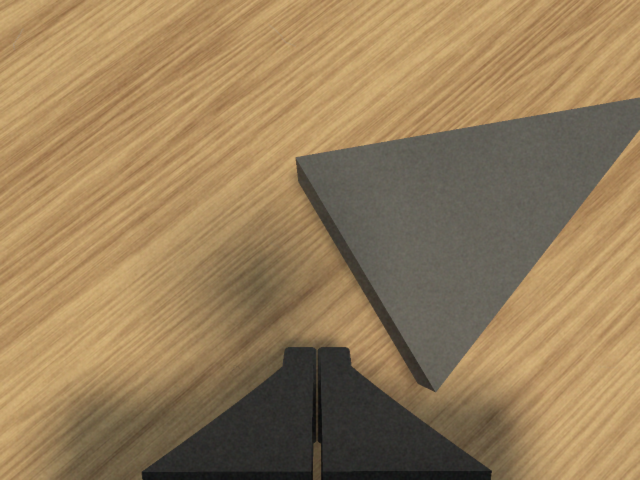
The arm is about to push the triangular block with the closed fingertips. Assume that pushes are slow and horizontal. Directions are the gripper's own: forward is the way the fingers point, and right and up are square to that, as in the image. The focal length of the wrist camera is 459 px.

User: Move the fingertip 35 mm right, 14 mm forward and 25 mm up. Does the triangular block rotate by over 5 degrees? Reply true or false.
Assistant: true

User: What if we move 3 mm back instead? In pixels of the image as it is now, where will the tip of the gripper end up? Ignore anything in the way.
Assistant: (317, 382)
